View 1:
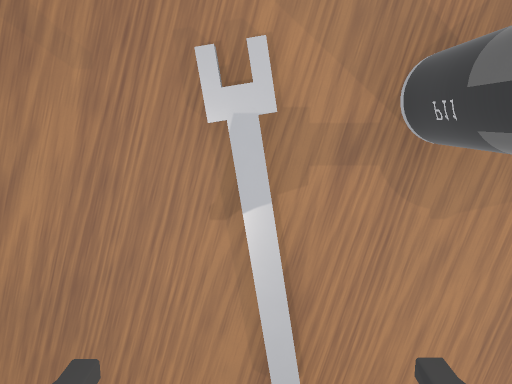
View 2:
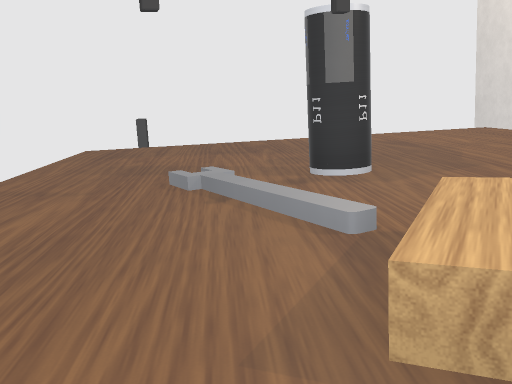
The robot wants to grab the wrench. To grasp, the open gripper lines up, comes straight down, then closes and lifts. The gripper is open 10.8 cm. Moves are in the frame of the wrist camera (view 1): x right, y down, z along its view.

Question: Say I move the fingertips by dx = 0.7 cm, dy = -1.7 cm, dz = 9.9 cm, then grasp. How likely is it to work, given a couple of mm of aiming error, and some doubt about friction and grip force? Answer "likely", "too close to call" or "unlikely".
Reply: unlikely
